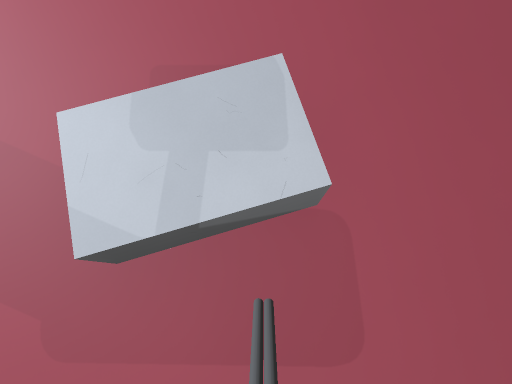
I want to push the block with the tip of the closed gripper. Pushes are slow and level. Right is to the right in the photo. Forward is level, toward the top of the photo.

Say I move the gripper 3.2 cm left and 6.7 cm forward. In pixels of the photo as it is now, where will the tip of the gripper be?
(187, 155)

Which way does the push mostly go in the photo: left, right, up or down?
up

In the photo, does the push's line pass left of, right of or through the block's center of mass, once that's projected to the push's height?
Through it

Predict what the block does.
It slides along with almost no turn.

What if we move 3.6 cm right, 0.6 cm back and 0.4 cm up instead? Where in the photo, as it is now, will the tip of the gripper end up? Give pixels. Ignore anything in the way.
(366, 342)

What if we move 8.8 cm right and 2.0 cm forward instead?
(493, 266)

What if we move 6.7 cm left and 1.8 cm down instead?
(107, 317)
